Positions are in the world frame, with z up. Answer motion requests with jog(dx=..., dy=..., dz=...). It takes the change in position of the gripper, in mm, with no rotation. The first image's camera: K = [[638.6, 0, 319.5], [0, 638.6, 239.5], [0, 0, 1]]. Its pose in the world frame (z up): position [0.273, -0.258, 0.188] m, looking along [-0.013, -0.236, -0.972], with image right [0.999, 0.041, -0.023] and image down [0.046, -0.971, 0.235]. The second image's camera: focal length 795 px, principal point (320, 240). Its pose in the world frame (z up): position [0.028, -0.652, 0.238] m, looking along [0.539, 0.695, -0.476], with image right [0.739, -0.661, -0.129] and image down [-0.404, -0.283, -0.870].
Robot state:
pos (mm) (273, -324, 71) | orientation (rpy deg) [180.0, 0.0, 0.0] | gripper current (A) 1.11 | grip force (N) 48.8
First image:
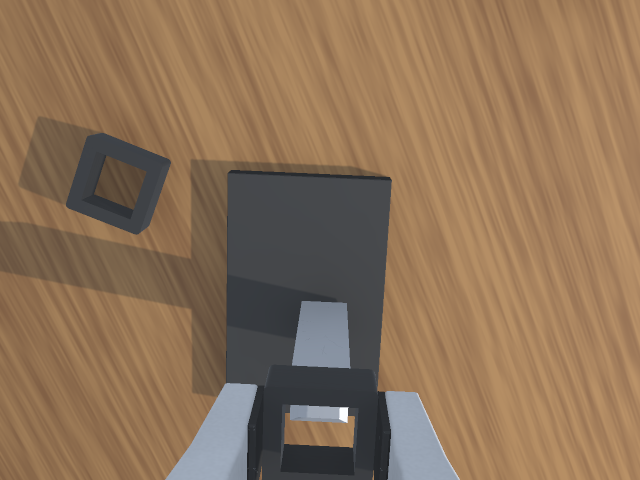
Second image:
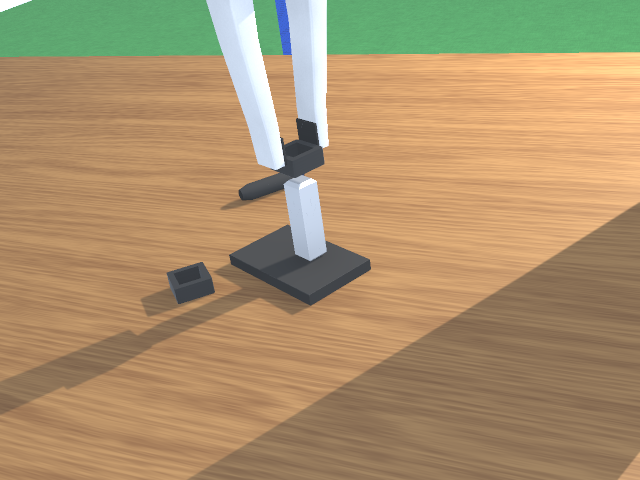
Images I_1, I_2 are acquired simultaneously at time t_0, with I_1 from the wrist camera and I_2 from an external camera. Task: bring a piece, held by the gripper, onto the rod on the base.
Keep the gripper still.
jog(dx=0, dy=0, dz=0)
